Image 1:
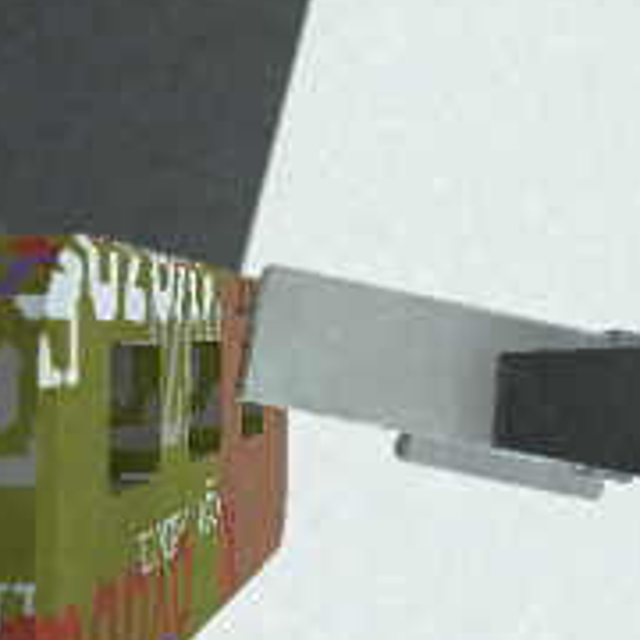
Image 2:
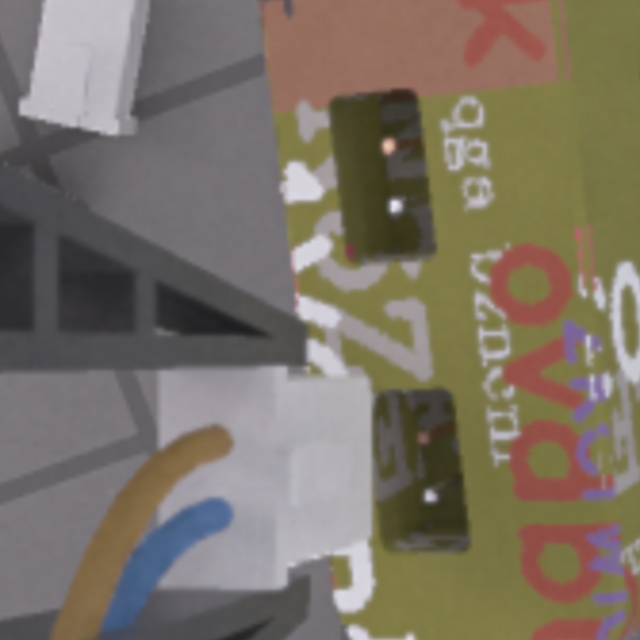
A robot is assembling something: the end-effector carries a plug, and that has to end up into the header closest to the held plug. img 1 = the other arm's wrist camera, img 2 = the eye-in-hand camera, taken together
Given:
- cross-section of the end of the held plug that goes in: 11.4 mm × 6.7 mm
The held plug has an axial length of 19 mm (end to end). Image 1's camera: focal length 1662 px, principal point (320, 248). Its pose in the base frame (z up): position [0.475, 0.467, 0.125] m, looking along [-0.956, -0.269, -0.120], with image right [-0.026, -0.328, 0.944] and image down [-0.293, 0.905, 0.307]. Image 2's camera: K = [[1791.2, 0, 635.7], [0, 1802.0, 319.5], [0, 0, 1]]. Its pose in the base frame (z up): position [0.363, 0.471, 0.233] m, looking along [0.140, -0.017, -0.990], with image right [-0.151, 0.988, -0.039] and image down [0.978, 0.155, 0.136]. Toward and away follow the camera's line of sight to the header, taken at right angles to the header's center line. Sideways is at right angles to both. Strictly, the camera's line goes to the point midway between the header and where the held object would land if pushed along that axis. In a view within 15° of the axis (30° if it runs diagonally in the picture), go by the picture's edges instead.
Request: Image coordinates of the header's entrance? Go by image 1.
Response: (136, 414)
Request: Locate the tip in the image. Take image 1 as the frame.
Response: (248, 333)
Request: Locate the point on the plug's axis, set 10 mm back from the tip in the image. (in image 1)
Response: (438, 373)
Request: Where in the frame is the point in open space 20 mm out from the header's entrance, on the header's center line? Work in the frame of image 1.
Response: (538, 417)
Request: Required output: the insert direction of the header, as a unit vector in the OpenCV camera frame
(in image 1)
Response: [-0.99, 0.00, 0.10]
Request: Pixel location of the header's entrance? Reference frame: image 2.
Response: (417, 472)
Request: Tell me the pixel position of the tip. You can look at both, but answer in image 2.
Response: (325, 458)
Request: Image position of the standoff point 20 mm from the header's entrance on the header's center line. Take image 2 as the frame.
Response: (266, 547)
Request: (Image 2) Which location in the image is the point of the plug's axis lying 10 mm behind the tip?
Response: (273, 467)
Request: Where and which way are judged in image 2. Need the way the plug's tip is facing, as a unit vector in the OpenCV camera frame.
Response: [0.16, 0.02, 0.99]
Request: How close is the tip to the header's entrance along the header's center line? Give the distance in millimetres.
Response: 5.3 mm
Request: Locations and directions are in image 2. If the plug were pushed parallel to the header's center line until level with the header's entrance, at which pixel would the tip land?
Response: (363, 442)
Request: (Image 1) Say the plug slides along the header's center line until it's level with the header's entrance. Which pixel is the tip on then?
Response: (146, 333)
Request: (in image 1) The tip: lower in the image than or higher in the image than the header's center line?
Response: higher
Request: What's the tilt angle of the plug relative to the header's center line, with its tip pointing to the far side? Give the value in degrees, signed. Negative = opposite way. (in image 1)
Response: -9.4
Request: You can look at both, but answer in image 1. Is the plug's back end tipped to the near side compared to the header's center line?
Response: no
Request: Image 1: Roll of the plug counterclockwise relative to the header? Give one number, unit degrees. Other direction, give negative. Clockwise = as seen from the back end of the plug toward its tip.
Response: -3.3
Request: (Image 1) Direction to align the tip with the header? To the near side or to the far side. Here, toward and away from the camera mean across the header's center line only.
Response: near side
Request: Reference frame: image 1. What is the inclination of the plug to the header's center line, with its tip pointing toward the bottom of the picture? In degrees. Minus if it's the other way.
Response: -11.5
